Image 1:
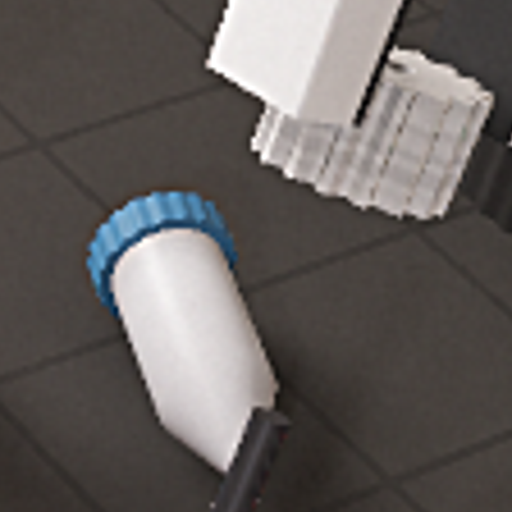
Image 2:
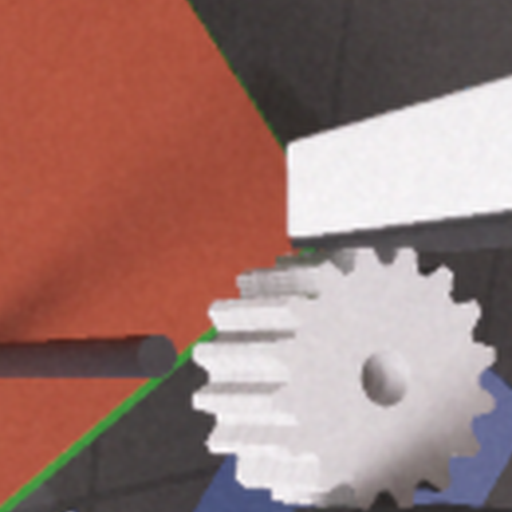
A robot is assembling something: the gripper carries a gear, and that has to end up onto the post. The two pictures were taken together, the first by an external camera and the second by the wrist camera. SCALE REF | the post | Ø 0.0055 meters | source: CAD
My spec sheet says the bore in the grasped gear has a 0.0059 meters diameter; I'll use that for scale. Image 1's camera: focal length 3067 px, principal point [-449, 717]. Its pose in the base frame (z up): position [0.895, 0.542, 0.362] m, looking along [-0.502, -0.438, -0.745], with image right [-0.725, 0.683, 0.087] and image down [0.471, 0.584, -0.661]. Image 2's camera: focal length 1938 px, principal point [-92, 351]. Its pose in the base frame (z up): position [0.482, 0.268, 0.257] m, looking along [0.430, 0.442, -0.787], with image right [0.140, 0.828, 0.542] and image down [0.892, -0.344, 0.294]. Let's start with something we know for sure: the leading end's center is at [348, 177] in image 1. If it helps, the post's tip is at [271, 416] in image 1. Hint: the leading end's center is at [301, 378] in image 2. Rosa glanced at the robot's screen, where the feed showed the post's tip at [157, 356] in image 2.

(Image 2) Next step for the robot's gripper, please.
Move the gear 3 mm up in the image and 1 mm away from the camera. Then slide it straight on.
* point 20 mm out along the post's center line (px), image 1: [326, 283]
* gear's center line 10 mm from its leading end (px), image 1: [377, 106]
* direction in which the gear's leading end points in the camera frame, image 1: [-0.27, 0.85, 0.45]
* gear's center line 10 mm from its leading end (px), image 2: [354, 378]
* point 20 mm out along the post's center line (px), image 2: [239, 353]
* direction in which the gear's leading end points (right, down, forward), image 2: [-0.35, 0.02, 0.94]
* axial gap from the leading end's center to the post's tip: 35 mm
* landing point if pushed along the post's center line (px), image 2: [150, 379]
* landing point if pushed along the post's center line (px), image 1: [251, 412]
